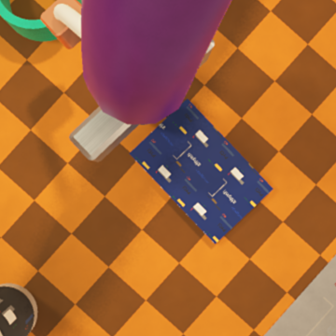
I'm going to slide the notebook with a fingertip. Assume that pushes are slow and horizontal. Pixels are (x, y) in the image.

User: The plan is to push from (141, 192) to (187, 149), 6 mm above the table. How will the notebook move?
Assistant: It slides, and turns clockwise by about 30° (seen from above).
